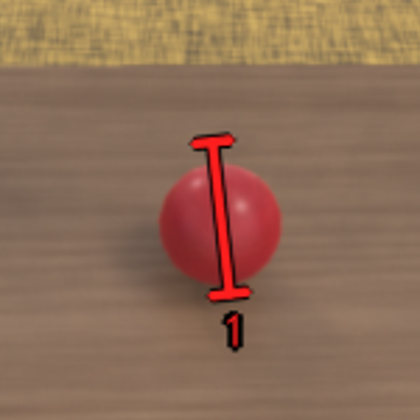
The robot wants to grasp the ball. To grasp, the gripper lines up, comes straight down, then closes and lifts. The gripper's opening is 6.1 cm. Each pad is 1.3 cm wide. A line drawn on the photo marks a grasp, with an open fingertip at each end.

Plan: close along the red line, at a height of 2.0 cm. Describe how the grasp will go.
It's held firmly, and lifts cleanly.
